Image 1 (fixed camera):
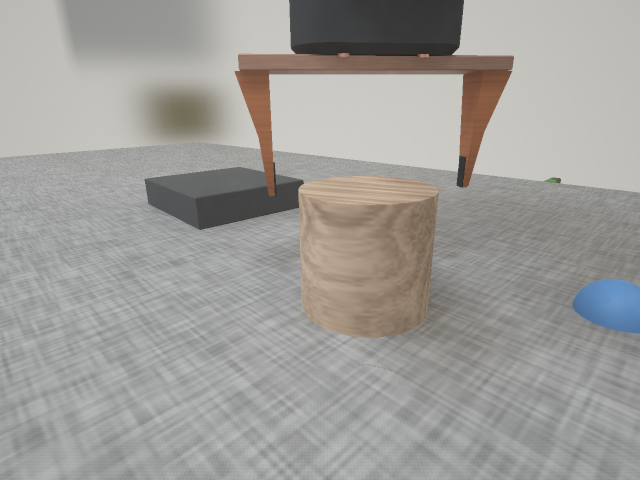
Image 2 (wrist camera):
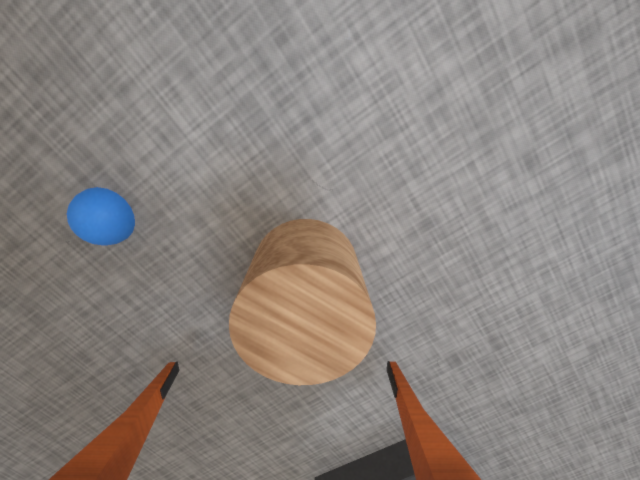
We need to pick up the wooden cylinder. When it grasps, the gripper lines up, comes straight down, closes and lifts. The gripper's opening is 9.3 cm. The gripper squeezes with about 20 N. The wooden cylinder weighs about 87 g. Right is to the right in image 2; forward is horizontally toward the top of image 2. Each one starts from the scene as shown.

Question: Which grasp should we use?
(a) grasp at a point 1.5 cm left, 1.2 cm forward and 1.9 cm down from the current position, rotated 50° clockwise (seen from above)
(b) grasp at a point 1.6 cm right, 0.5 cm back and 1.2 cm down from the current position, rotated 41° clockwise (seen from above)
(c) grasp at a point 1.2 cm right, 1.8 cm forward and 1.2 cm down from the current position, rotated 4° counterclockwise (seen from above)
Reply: (c)

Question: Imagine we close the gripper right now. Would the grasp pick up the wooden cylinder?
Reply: No.

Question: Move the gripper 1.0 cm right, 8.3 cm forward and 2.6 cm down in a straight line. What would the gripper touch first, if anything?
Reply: Nothing

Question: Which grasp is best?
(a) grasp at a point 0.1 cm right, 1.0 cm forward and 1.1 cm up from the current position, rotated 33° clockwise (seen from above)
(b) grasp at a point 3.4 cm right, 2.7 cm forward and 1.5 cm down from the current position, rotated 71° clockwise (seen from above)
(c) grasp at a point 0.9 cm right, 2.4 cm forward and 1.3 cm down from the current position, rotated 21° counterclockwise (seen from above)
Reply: (c)

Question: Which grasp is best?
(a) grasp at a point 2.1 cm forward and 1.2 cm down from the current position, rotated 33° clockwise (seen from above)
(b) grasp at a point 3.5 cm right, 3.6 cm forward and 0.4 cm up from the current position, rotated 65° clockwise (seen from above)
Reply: (a)

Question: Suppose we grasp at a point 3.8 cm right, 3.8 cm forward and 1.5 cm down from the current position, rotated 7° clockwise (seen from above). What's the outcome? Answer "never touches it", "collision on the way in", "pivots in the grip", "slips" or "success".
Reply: collision on the way in

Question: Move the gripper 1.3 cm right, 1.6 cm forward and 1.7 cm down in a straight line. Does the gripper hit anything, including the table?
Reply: No
